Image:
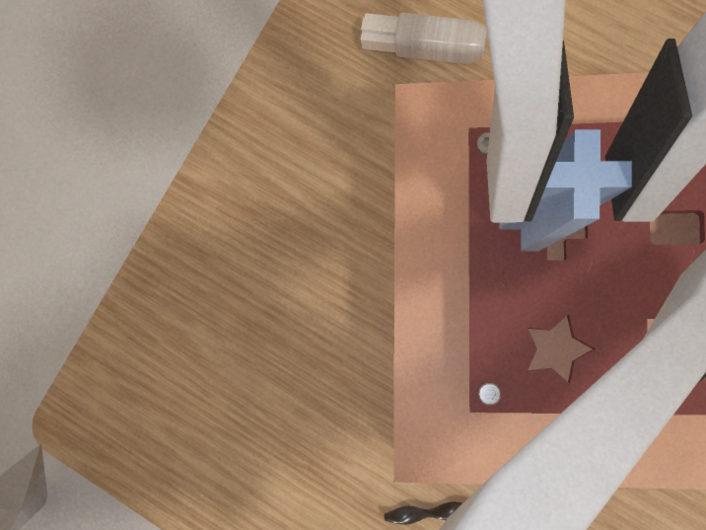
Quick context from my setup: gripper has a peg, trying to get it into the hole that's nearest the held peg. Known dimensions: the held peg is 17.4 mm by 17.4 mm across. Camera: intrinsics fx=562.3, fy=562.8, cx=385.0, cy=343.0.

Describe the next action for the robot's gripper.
Tilt the peg's top 4° to the left and 5° toward the top of the picture, pivoting on its tip. Move the peg 8 mm to the right and 2 mm toward the bottom of the picture. Then slide it straight in.
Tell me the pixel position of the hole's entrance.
(556, 229)
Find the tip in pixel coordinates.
(530, 220)
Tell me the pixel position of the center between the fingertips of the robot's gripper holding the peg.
(568, 188)
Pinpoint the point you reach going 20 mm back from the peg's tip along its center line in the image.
(548, 205)
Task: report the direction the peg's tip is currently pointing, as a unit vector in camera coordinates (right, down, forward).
[0.02, -0.03, 1.00]
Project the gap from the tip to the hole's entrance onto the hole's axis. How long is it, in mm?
5 mm
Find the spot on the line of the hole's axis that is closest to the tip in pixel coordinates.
(560, 224)
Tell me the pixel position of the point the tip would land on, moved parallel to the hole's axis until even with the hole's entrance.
(527, 225)
